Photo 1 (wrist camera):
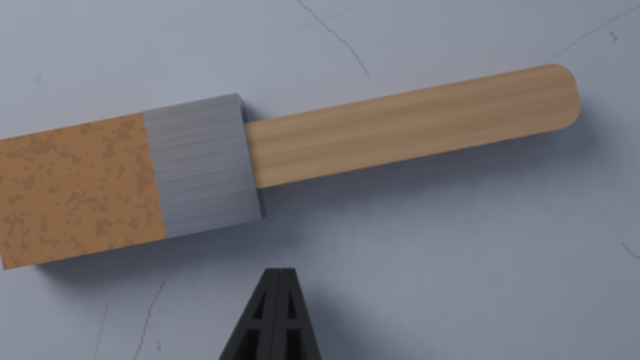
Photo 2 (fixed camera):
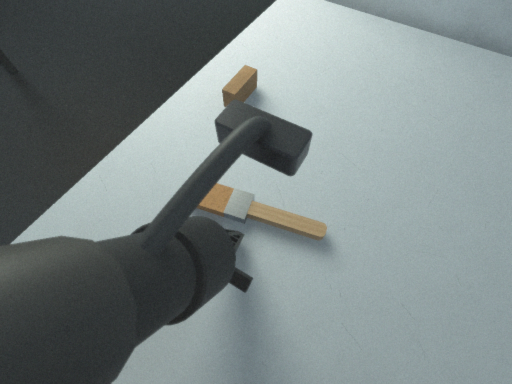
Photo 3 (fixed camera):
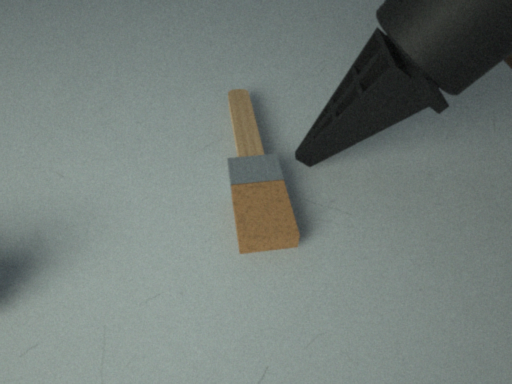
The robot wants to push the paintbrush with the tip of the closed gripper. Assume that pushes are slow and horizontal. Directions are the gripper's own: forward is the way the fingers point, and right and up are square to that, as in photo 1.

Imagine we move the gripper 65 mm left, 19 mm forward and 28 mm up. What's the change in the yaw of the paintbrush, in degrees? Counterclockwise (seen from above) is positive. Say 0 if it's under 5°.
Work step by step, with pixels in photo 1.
The push goes from (281, 285) to (55, 166).
In photo 1, it goes mostly left.
The center of mass is at (250, 158).
The push's line passes below the center of mass.
Pushing left, below the center of mass, turns it clockwise.
Answer: -17

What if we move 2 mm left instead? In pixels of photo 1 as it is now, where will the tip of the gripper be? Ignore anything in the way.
(275, 285)
